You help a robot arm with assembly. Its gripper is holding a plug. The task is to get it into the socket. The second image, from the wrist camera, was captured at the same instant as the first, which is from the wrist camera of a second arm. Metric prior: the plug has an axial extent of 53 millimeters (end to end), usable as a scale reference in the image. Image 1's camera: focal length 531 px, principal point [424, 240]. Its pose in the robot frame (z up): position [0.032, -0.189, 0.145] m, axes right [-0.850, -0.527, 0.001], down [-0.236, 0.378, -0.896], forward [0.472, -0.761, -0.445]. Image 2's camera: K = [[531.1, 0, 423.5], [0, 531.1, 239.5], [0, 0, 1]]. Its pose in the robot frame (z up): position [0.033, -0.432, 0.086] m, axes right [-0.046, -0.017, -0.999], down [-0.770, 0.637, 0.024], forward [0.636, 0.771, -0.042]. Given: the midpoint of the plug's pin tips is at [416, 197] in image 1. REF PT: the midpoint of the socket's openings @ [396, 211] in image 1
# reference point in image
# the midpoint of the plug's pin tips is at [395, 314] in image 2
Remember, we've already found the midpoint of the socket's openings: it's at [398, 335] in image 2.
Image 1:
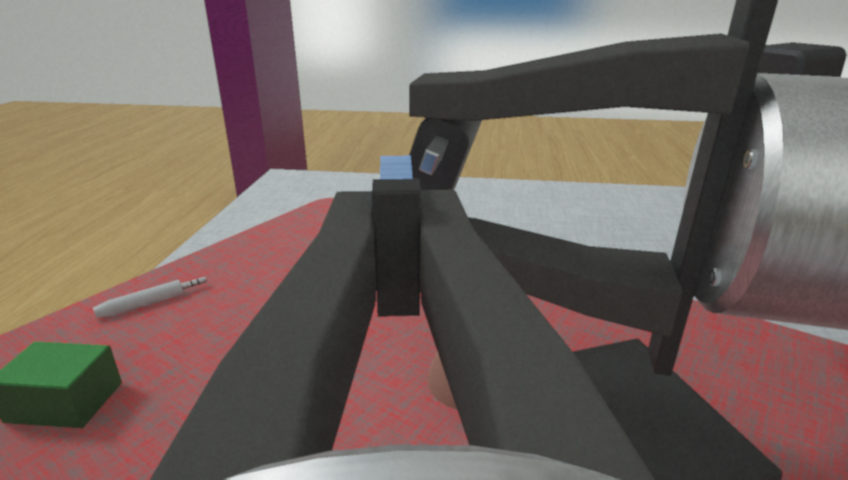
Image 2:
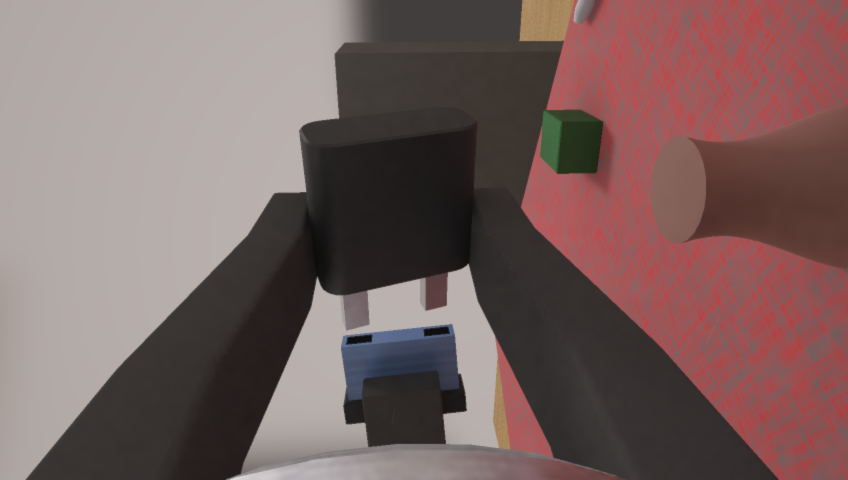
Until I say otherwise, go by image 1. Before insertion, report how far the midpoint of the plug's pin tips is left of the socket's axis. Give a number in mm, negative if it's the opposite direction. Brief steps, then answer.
Tip at [416, 197], socket at [396, 211]
Gap along the axis ≈ 8.9 mm
Pushed straight in, it lands at [417, 211]
Its miss has a component of 21.0 px right
Scale that way ≈ 3.69 px/mm
Offset = 21.0 / 3.69 = 5.7 mm
Final answer: -5.7
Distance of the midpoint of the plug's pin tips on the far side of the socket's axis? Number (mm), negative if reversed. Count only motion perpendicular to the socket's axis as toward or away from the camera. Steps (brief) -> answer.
Image 1: tip at [416, 197], socket at [396, 211]
Image 2: tip at [395, 314], socket at [398, 335]
Let g be the gap along the axis, d the offset away from image 1's camera, and s the offset to the right in image 1
s ≈ 5.7 mm
In image 1 it looks 3.9 mm out along the axis: 0.47 g - 0.88 d + 0.04 s = 3.9
In image 2 it looks 5.5 mm out along the axis: 0.9 g - 0.04 d - 0.43 s = 5.5
Solving: g = 8.9 mm, d = 0.6 mm
Final answer: 0.6
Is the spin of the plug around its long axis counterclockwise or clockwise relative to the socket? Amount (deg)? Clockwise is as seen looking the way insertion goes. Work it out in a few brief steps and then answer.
Across its tip, its midline runs from [409, 194] to [422, 199]
Matched to the socket, that would run from [409, 196] to [423, 197]
So it's rolled about 18° counterclockwise
Final answer: counterclockwise, 18°
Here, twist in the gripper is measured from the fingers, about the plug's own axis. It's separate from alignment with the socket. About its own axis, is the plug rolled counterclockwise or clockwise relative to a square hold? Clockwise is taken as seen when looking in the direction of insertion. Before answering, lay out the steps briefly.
Across its tip, its midline runs from [409, 194] to [422, 199]
Square in the fingers, that would run from [409, 196] to [423, 197]
So it's rolled about 18° counterclockwise
Final answer: counterclockwise
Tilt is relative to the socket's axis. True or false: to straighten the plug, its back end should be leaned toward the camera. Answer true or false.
true
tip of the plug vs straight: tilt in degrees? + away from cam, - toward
-5°
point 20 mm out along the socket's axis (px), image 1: [396, 180]
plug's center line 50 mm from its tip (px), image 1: [447, 148]
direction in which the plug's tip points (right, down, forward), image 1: [-0.21, 0.43, -0.88]
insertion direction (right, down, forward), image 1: [0.05, 0.51, -0.86]
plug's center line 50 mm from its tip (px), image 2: [390, 137]
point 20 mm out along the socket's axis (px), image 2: [390, 269]
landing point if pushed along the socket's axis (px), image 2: [399, 344]
